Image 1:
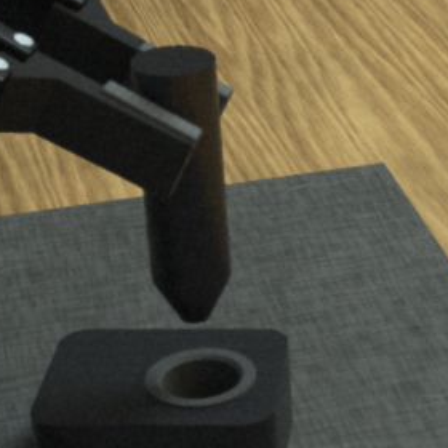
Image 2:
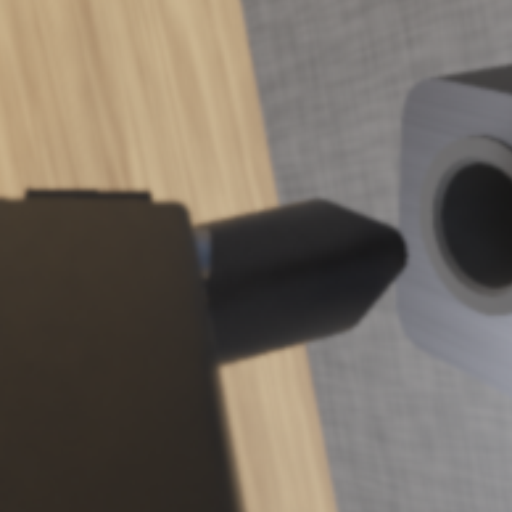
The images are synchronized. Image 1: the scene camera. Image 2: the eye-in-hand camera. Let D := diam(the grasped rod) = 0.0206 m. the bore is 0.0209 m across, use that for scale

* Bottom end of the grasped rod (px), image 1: [195, 316]
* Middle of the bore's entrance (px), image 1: [200, 376]
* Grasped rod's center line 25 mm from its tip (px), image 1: [187, 231]
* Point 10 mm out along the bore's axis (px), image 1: [197, 343]
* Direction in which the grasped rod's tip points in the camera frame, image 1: [-0.01, 0.89, 0.45]
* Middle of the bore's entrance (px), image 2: [480, 227]
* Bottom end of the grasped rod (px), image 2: [391, 249]
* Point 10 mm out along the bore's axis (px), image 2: [433, 239]
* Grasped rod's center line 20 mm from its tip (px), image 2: [285, 276]
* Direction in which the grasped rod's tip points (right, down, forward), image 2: [0.88, -0.21, 0.43]
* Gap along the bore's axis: 18 mm
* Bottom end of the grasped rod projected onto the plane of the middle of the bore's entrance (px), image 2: [480, 227]
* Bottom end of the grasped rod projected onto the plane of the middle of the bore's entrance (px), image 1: [200, 376]
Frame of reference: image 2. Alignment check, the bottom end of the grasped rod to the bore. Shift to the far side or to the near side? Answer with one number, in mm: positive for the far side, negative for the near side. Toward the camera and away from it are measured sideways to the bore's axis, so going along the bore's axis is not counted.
0
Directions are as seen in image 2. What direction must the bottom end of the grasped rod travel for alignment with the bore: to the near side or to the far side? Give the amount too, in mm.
0 mm
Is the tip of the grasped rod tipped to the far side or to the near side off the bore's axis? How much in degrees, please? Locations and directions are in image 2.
0 degrees
